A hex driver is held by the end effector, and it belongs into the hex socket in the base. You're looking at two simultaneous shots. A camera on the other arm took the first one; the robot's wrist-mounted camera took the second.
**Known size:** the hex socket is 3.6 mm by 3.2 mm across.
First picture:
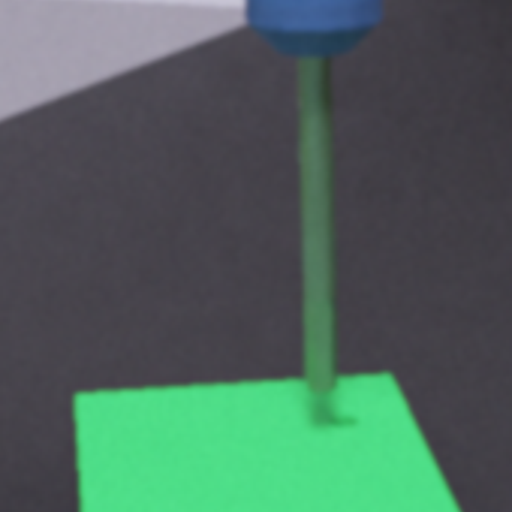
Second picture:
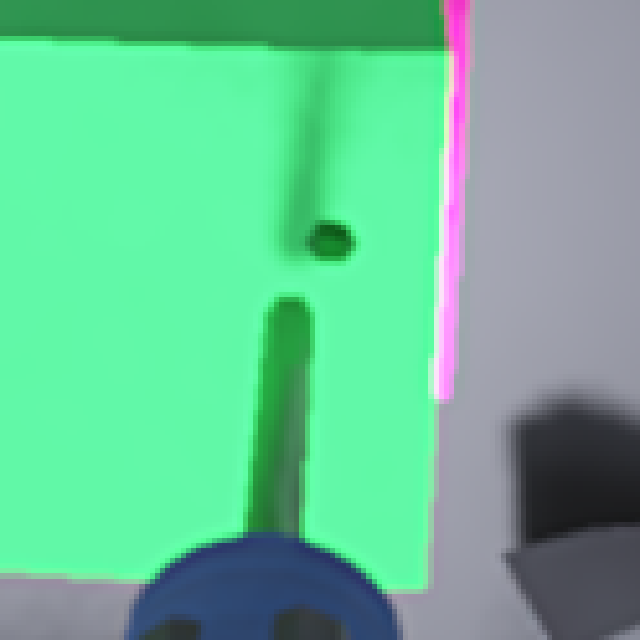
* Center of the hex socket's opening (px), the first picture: (343, 421)
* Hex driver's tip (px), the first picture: (322, 389)
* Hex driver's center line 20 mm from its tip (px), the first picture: (317, 199)
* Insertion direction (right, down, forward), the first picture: [0.01, 0.93, 0.37]
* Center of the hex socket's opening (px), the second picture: (331, 242)
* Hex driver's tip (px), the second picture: (290, 313)
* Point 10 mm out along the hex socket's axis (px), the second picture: (329, 311)
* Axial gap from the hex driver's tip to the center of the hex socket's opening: 5 mm
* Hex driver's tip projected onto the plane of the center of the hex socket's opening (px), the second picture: (292, 280)
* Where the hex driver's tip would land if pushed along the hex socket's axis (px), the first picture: (323, 432)
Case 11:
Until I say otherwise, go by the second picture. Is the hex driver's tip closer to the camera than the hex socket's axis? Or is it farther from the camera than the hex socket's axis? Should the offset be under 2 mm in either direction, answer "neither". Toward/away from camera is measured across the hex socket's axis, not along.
Farther
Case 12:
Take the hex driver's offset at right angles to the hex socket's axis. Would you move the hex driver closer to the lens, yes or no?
Yes
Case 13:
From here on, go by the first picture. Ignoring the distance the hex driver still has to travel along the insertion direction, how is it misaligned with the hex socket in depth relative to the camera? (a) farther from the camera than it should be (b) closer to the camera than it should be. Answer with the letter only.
b
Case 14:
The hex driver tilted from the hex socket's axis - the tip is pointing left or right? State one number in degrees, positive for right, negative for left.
0.1
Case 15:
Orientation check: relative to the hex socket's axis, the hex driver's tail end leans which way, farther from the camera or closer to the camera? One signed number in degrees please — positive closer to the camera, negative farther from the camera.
-1.1
